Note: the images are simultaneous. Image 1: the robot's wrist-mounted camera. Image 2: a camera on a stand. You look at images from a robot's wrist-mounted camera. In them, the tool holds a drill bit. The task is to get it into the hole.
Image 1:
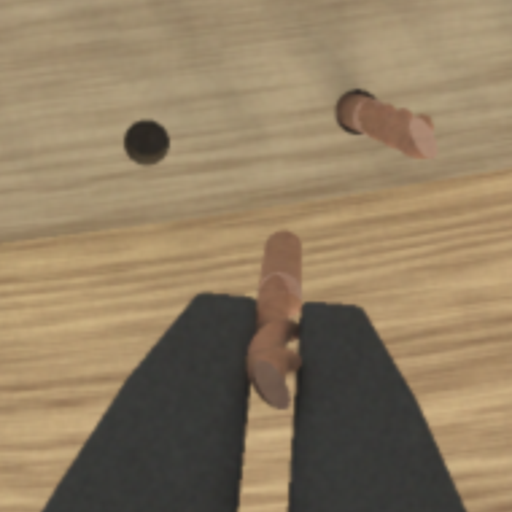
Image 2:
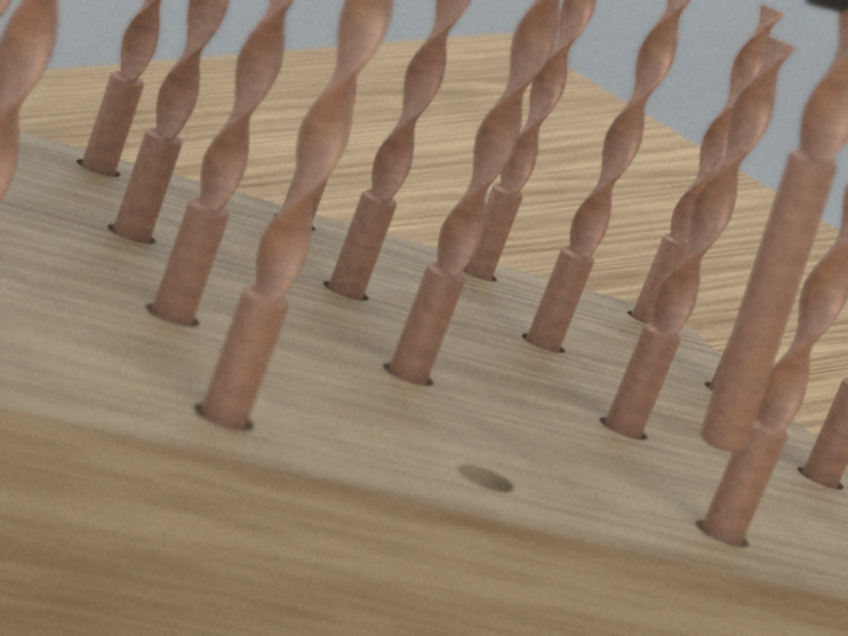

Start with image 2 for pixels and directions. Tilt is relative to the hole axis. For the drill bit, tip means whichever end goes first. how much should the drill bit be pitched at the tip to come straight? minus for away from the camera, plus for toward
+3°
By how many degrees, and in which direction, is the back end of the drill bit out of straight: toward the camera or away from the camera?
3°, toward the camera
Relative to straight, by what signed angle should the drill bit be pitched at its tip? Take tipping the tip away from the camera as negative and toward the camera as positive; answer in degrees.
+3°
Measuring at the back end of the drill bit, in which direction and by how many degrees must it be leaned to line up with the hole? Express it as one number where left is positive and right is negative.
-5°
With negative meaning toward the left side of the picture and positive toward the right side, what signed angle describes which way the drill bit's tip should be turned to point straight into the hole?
-5°
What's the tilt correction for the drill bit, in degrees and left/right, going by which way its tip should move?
5° left
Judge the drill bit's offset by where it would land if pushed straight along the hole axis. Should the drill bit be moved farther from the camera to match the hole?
Yes
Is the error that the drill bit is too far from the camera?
No
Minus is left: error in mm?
19.6 mm
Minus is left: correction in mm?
-19.6 mm
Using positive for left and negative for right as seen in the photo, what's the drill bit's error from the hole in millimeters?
-19.6 mm
